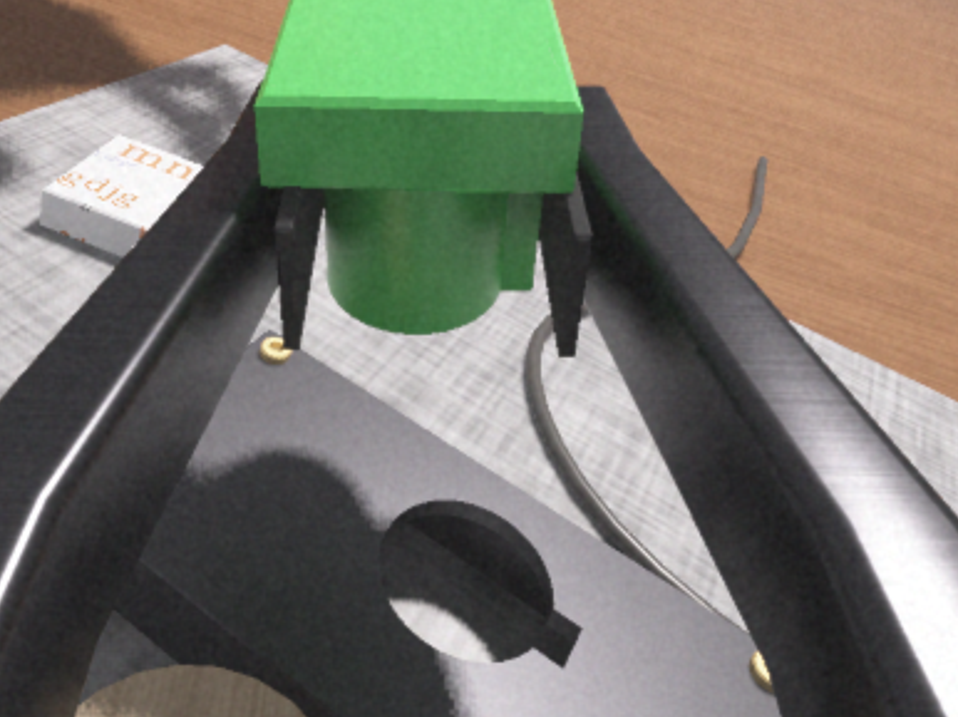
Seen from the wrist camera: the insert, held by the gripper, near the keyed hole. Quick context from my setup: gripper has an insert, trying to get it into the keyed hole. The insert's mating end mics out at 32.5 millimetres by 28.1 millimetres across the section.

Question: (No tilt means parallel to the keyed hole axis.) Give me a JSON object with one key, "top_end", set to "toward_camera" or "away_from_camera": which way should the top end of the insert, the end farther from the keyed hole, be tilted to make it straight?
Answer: {"top_end": "away_from_camera"}
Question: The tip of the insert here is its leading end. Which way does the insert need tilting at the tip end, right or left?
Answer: Left
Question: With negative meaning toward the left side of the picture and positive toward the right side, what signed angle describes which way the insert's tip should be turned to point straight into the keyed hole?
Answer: -12°
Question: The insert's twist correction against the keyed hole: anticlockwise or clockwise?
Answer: The twist correction is clockwise.
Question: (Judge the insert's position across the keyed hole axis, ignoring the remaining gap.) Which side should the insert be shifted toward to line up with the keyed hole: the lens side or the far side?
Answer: the lens side
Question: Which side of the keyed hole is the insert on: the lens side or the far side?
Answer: the far side
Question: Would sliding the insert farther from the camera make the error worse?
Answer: Yes
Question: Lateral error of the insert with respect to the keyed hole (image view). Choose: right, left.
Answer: Left
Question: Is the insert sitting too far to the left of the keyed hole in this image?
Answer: Yes
